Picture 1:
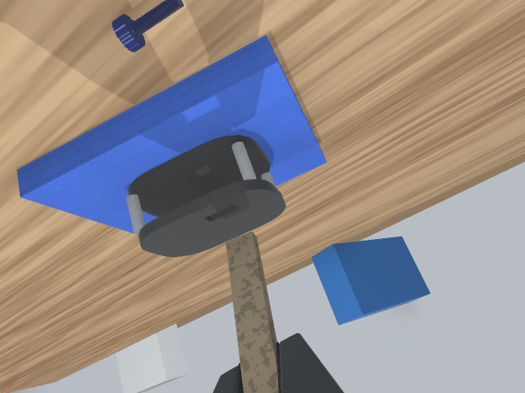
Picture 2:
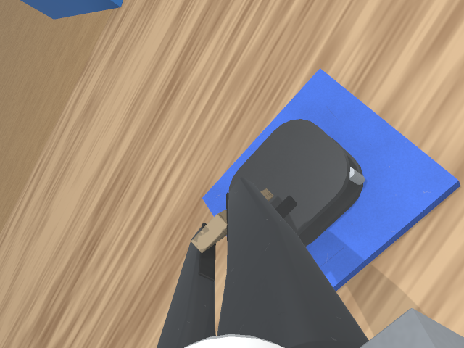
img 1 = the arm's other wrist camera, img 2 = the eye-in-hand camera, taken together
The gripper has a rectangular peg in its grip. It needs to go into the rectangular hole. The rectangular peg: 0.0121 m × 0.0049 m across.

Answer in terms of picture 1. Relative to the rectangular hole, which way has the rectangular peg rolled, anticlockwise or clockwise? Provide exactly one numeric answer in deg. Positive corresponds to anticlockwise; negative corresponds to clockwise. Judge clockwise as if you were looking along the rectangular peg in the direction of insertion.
0
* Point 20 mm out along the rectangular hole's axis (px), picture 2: [262, 202]
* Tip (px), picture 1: [241, 239]
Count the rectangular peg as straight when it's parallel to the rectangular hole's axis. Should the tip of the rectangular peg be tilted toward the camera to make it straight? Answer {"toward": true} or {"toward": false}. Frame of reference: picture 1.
{"toward": true}
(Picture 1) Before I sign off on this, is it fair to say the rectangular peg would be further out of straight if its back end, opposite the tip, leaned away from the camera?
No
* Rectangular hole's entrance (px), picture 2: [283, 209]
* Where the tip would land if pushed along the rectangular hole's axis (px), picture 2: [273, 204]
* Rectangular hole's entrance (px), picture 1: [222, 213]
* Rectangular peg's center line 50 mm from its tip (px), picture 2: [226, 223]
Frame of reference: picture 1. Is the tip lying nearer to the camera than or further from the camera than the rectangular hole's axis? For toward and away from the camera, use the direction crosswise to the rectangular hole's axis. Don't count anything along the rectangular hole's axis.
Further
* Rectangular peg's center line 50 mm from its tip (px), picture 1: [259, 358]
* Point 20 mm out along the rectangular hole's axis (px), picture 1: [236, 258]
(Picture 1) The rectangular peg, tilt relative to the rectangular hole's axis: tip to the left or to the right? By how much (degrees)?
Right, 8°
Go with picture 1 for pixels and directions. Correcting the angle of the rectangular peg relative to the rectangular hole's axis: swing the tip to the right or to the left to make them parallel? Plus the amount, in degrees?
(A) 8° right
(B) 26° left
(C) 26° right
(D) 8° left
D
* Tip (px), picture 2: [261, 201]
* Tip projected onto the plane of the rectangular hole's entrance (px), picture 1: [232, 213]
